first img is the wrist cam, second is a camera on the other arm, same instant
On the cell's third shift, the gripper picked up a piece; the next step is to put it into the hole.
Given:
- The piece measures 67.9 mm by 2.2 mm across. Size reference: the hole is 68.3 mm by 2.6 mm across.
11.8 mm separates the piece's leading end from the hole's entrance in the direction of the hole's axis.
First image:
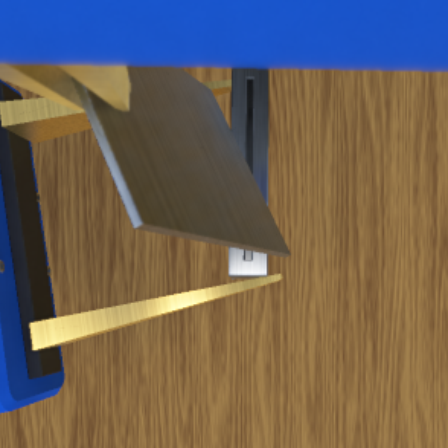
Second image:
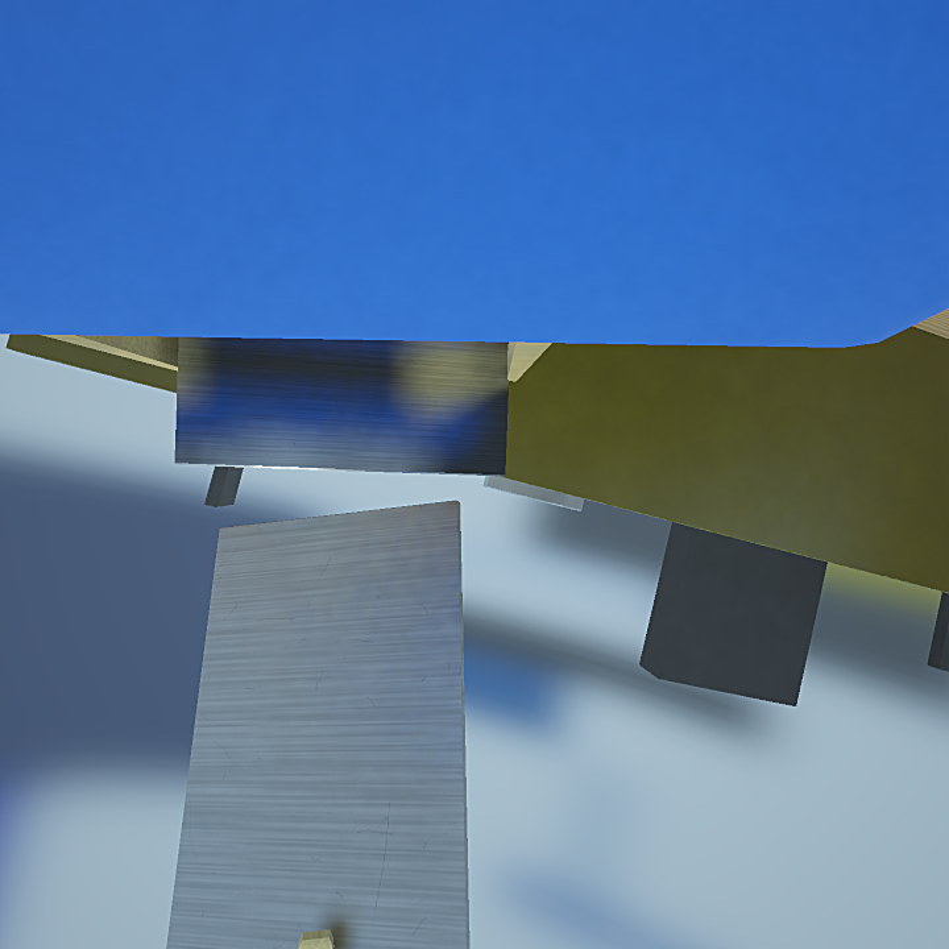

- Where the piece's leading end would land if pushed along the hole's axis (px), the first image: (247, 176)
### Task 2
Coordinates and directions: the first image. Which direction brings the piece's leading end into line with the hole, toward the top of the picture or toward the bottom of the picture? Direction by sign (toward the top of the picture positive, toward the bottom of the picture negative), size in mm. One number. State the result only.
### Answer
+3.6
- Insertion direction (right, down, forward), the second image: [0.04, -1.00, -0.01]
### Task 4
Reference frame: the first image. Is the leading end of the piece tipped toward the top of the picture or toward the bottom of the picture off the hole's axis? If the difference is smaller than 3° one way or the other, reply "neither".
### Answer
neither
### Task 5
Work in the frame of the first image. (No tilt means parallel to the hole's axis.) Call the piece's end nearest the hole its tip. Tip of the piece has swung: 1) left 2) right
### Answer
2
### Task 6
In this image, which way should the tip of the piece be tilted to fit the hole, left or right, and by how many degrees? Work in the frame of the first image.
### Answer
Left, 21 degrees
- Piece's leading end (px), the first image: (247, 170)
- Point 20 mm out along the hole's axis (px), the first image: (249, 155)
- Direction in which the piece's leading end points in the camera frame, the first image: [0.33, 0.13, 0.94]
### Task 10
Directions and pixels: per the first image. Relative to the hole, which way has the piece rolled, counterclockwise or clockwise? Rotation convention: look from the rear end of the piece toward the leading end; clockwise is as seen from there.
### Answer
Counterclockwise
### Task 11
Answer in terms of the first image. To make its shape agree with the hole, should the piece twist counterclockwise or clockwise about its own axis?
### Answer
Clockwise
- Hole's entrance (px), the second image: (350, 470)
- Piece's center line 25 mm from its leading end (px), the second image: (328, 614)
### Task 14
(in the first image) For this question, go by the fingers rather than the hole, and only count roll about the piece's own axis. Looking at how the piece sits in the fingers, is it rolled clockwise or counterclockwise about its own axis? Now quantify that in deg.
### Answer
Counterclockwise, 27°
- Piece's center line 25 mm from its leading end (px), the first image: (218, 156)
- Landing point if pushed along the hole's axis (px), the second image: (336, 470)
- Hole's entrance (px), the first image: (249, 167)
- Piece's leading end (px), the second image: (334, 515)
